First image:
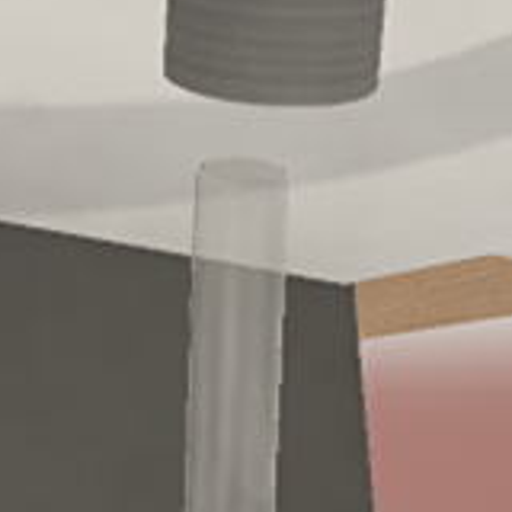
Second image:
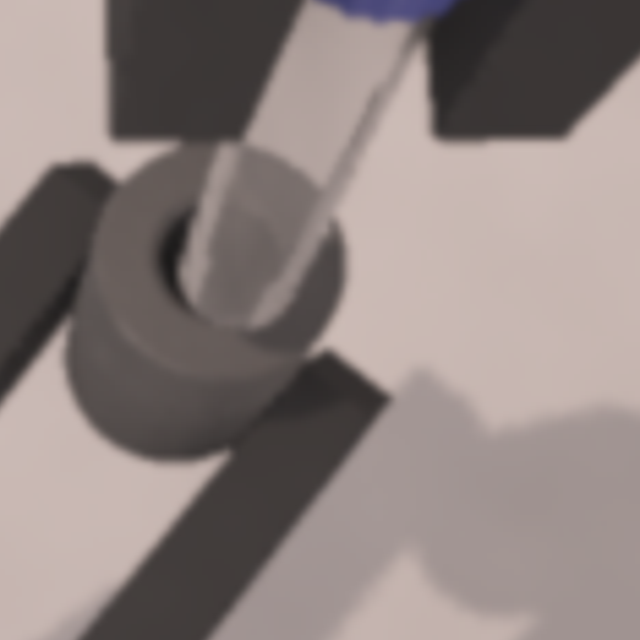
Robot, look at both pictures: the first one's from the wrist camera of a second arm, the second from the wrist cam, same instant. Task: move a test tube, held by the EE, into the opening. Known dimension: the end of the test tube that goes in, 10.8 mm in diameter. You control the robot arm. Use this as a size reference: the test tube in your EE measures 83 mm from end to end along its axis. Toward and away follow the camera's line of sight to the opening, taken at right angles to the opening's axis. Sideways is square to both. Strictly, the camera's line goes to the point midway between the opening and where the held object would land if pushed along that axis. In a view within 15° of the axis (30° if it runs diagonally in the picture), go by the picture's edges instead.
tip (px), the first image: [241, 169]
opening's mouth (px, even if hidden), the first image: [268, 80]
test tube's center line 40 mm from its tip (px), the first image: [229, 482]
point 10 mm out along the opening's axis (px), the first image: [263, 161]
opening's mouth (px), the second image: [221, 257]
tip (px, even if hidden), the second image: [237, 276]
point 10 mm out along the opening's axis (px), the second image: [237, 225]
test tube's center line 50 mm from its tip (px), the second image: [319, 79]
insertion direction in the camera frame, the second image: [0.00, 0.26, 0.97]
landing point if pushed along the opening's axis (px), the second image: [222, 305]
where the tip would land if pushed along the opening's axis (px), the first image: [247, 88]
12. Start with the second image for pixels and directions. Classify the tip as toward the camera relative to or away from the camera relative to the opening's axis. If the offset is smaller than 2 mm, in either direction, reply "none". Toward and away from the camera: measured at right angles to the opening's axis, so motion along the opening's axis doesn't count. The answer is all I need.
toward
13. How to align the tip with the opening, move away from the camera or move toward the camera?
away
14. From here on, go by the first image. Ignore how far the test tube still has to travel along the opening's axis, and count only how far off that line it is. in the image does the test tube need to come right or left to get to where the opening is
right
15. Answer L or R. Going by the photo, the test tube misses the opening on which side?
L
